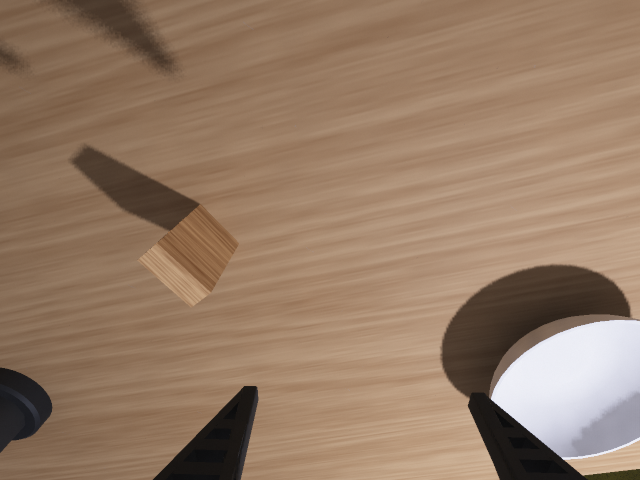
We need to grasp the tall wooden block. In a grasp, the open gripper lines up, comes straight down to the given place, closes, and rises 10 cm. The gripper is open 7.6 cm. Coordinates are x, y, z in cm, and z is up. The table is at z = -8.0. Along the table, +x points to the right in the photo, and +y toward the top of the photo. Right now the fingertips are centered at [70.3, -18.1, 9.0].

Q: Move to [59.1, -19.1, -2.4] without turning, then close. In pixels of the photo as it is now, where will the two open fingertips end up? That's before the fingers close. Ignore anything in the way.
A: [129, 264] and [238, 266]

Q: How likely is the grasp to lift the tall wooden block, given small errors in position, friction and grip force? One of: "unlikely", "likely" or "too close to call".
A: likely

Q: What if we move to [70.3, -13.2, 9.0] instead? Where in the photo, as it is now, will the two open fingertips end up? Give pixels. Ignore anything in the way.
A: [244, 274] and [499, 280]

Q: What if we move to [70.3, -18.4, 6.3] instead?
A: [270, 346] and [444, 350]

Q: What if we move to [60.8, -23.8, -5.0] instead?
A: [179, 300] and [272, 302]

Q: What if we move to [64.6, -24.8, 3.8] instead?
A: [187, 401] and [316, 404]
